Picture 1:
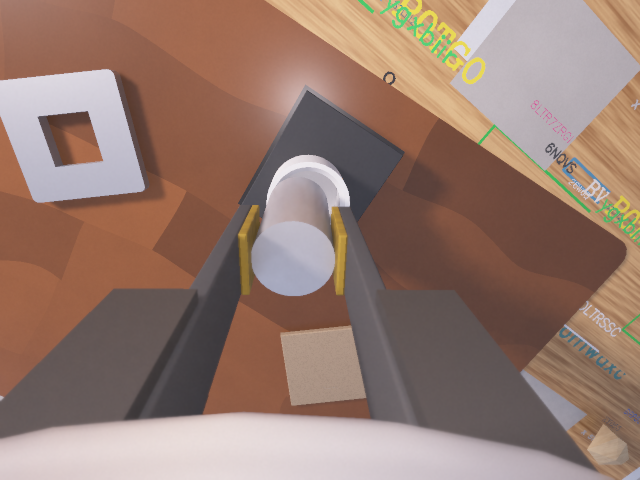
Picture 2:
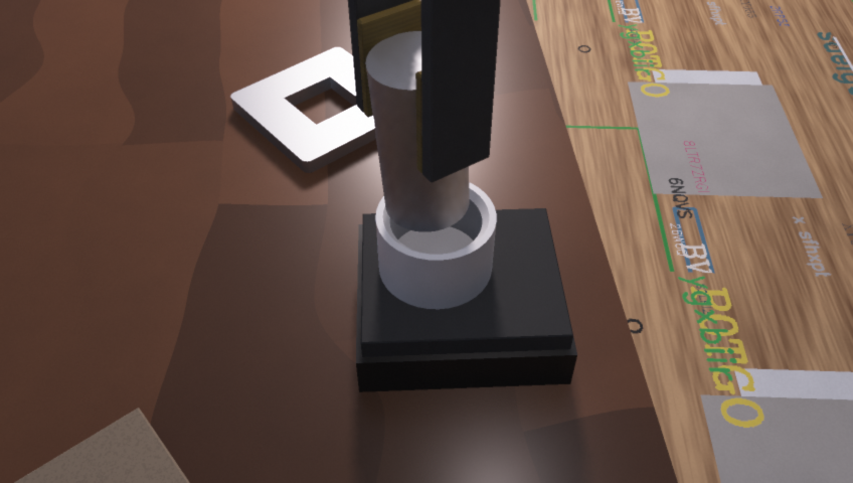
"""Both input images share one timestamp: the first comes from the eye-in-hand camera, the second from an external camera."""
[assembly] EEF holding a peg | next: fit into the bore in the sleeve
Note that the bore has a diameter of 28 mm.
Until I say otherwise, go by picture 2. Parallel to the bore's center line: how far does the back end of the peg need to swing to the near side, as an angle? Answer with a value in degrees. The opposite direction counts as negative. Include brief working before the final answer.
Tip at (427, 201)
50 mm back along its center line: (415, 62)
If it were straight, that would be at (427, 59)
The difference has a component of 2.3 px to the near side
At about 2.23 px/mm, that's 2.3 / 2.23 = 1.0 mm
Its back end leans asin(1.0 / 50) = 1° that way, so its tip points to the far side
Final answer: -1

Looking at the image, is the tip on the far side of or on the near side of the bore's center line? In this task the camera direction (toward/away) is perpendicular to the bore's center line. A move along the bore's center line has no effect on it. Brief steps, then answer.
Picture 2: tip at (427, 201), bore at (436, 215)
Picture 1: tip at (298, 206), bore at (308, 203)
Let g be the gap along the axis, d the offset away from picture 2's camera, and s the offset to the right in picture 2
s ≈ -2.7 mm
In picture 2 it looks 4.3 mm out along the axis: 0.71 g + 0.7 d + 0.01 s = 4.3
In picture 1 it looks 0.7 mm out along the axis: 0.26 g - 0.58 d - 0.77 s = 0.7
Solving: g = 2.6 mm, d = 3.5 mm
Final answer: far side

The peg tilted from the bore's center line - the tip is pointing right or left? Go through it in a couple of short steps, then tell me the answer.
Tip at (427, 201)
50 mm back along its center line: (415, 62)
If it were straight, that would be at (427, 59)
The difference has a component of 11.6 px left
At about 3.91 px/mm, that's 11.6 / 3.91 = 3.0 mm
Its back end leans asin(3.0 / 50) = 3° that way, so its tip points right
Final answer: right
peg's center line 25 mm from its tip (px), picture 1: (296, 228)
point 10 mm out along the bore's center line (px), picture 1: (308, 210)
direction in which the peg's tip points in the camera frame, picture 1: [-0.02, -0.41, 0.91]
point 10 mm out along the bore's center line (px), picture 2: (436, 191)
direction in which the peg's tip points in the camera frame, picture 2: [0.06, 0.67, 0.74]
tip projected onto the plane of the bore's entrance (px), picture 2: (427, 207)
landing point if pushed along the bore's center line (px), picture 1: (298, 204)
